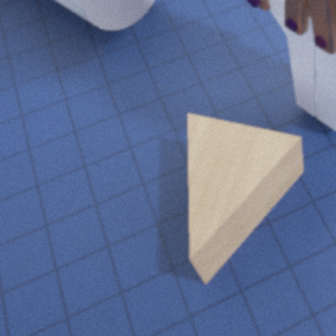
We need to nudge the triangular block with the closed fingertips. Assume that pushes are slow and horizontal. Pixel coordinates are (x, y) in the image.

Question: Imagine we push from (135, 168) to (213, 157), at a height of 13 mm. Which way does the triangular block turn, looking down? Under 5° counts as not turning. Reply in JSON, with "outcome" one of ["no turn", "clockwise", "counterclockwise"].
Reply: {"outcome": "clockwise"}
